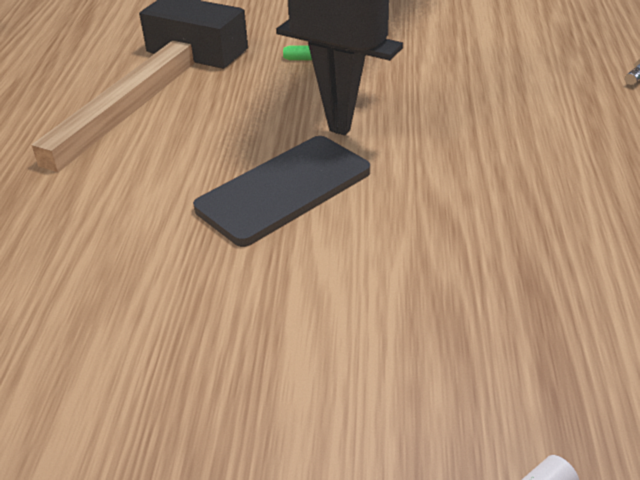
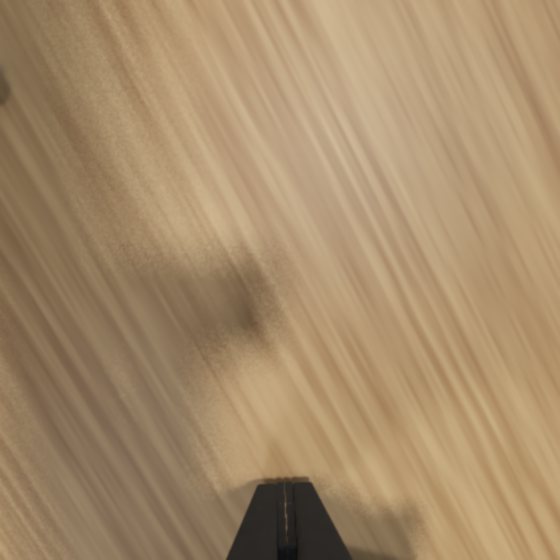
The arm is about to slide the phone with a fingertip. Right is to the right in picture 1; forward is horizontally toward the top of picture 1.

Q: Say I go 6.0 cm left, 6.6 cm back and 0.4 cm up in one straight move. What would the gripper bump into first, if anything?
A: The phone
